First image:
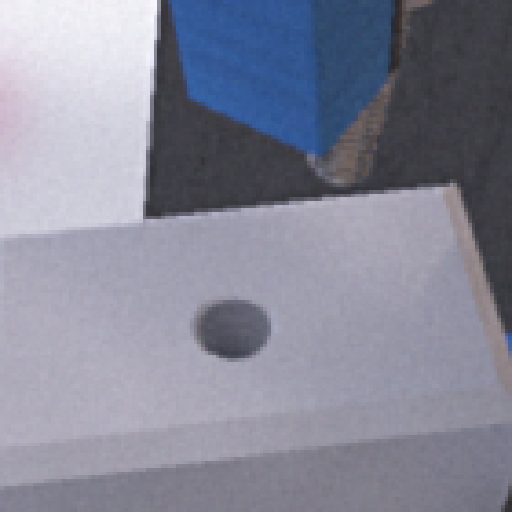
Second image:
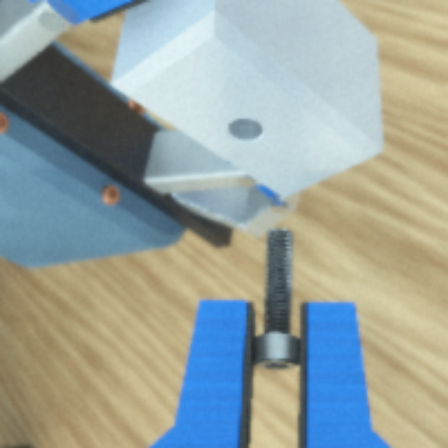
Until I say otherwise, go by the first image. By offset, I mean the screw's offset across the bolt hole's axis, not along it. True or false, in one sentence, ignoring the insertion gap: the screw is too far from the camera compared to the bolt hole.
True, it is too far from the camera.

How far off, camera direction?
2.4 mm too far from the camera.

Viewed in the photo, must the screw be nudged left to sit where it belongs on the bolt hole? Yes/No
Yes
